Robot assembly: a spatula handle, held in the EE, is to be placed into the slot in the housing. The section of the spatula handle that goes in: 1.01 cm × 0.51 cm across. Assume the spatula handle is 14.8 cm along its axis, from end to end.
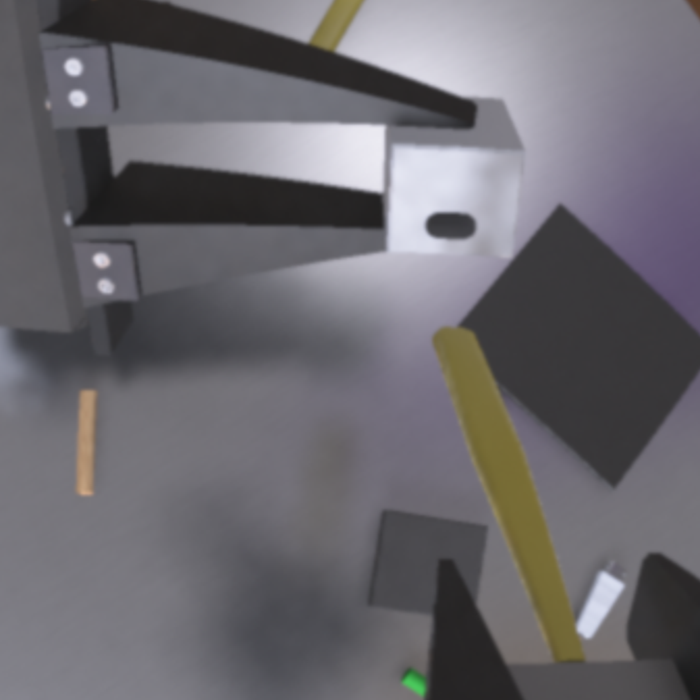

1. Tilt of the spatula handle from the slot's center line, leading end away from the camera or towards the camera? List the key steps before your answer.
If it were straight, the spatula handle would be seen about 34° from end-on
It's seen about 27° from end-on
Its back end leans 34 - 27 = 7° towards the camera, so its leading end points away from the camera
=> Away
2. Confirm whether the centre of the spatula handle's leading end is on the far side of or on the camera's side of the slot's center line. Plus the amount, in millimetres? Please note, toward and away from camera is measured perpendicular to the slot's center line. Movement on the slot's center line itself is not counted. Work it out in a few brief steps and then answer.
Leading end at [450, 332], slot at [450, 225]
Gap along the axis ≈ 13.6 mm
Pushed straight in, it lands at [446, 301]
Its miss has a component of 74.6 px away from the camera
Scale that way ≈ 3.62 px/mm
Offset = 74.6 / 3.62 = 20.6 mm
=> 20.6 mm to the far side
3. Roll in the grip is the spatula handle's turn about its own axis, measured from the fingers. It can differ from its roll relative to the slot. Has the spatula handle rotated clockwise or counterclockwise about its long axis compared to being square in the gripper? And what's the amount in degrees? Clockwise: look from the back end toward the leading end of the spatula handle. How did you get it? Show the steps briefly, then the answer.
Across its leading end, its midline runs from [438, 332] to [463, 332]
Square in the fingers, that would run from [438, 332] to [463, 332]
So it's rolled about 0°
=> 0°
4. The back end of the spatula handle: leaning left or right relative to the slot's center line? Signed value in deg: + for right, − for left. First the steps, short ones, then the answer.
Leading end at [450, 332]
50 mm back along its center line: [494, 444]
If it were straight, that would be at [470, 478]
The difference has a component of 28.0 px right
At about 5.25 px/mm, that's 28.0 / 5.25 = 5.3 mm
Its back end leans asin(5.3 / 50) = 6° that way, so its leading end points left
=> 6
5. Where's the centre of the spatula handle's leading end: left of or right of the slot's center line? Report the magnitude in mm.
4.2 mm left
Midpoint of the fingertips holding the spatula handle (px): [542, 597]
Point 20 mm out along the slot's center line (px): [459, 268]
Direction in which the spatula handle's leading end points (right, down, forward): [0.00, -0.60, 0.80]
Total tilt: 10°
